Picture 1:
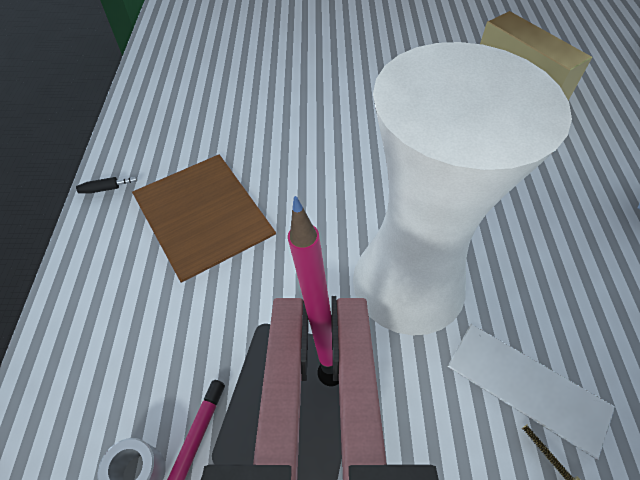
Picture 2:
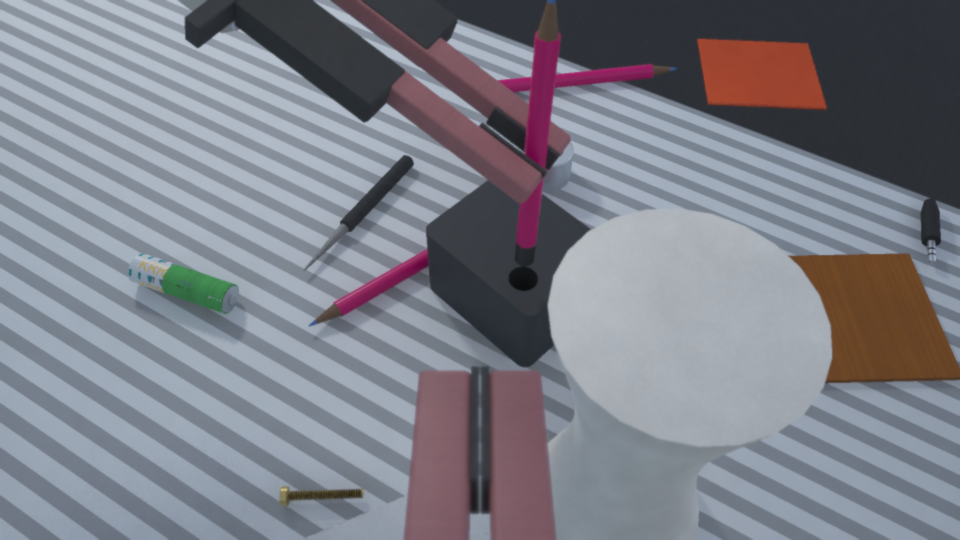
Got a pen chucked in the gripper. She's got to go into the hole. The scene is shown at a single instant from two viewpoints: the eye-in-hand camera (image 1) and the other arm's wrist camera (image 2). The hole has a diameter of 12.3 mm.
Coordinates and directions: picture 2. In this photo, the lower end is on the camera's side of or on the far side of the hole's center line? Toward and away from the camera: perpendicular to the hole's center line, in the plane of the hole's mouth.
Far side
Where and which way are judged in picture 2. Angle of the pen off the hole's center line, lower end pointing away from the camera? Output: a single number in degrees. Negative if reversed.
-5
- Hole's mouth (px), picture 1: (331,372)
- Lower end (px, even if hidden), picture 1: (330,365)
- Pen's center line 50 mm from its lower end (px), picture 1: (320,320)
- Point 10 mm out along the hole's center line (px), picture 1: (331,365)
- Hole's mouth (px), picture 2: (523,278)
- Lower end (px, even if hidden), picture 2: (524,260)
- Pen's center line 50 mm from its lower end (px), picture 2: (534,166)
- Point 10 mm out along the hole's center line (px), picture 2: (524,264)
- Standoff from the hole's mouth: 11.1 mm
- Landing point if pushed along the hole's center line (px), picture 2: (522,276)
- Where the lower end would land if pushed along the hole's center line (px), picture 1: (329,374)
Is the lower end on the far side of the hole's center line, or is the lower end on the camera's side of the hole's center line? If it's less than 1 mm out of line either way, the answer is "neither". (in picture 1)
neither
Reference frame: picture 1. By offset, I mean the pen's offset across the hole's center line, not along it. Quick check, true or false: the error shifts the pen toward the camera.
True
